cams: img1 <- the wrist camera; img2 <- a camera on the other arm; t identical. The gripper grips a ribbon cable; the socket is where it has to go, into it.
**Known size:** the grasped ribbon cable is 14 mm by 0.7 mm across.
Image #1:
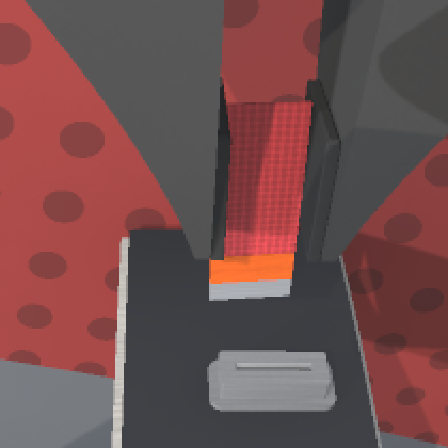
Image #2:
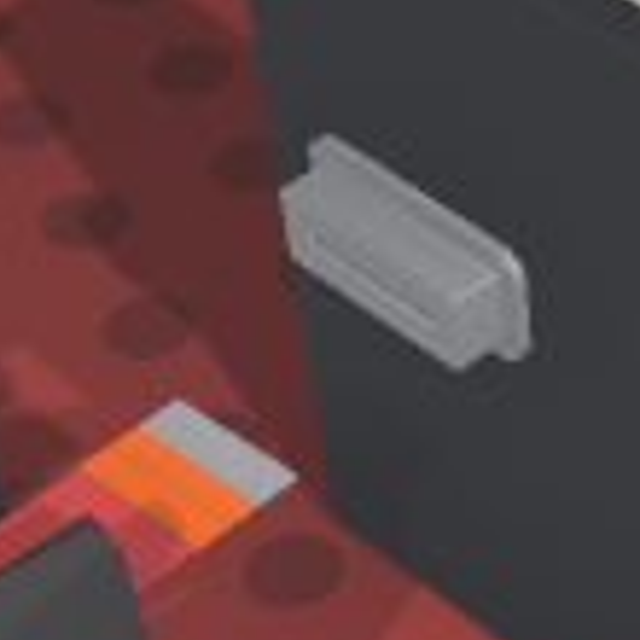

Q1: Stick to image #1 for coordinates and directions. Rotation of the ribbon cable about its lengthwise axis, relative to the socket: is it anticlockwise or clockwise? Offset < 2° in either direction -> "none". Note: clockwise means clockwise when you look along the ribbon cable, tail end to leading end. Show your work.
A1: Across its leading end, its midline runs from x=209, y=299 to x=289, y=294
Matched to the socket, that would run from x=209, y=296 to x=289, y=296
So it's rolled about 5° anticlockwise
Answer: Anticlockwise
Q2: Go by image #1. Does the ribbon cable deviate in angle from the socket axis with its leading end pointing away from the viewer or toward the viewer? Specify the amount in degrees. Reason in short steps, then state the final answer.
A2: If it were straight, the ribbon cable would be seen about 45° from end-on
It's seen about 45° from end-on
Its tail end leans 45 - 45 = 0°
Answer: 0°
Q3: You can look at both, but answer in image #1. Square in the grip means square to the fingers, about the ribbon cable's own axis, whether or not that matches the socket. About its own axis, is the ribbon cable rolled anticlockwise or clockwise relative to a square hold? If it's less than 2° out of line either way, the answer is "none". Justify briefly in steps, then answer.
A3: Across its leading end, its midline runs from x=209, y=299 to x=289, y=294
Square in the fingers, that would run from x=209, y=296 to x=289, y=296
So it's rolled about 5° anticlockwise
Answer: Anticlockwise
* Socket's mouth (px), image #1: x=274, y=366
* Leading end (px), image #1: x=249, y=296
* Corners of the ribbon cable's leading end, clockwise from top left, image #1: x=209, y=297, x=288, y=292, x=289, y=295, x=209, y=300
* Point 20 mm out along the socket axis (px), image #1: x=285, y=295
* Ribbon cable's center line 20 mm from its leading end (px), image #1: x=255, y=206
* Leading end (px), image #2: x=236, y=438
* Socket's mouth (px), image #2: x=369, y=279
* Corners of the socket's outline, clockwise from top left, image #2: x=310, y=235, x=428, y=314, x=429, y=324, x=312, y=245
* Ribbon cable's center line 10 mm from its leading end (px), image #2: x=136, y=508
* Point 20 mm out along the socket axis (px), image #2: x=180, y=403
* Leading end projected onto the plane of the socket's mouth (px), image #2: x=420, y=314
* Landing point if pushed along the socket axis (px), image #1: x=242, y=366
